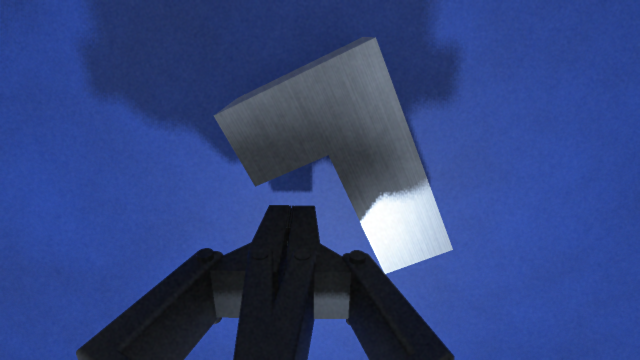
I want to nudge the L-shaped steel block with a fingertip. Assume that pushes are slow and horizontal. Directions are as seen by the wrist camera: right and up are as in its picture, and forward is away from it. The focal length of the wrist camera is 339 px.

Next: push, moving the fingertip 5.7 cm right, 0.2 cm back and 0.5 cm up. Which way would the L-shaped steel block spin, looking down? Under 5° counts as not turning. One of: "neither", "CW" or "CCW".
CCW
